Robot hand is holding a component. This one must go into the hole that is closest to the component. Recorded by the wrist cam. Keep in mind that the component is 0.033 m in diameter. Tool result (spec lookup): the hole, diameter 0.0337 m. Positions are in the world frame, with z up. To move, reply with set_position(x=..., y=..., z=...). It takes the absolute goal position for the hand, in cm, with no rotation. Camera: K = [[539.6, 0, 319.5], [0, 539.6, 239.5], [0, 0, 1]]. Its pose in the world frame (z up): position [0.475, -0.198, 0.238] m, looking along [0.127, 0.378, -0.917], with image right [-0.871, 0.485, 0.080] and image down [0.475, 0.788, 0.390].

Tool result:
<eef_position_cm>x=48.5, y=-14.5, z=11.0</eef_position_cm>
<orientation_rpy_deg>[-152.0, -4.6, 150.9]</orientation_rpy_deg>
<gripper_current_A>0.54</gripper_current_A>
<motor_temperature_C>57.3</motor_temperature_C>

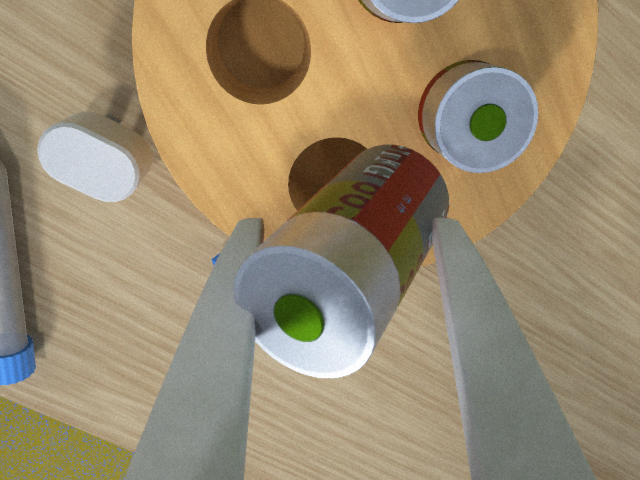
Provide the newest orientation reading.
[-152.0, -4.6, 150.9]

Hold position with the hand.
set_position(x=48.5, y=-14.5, z=11.0)
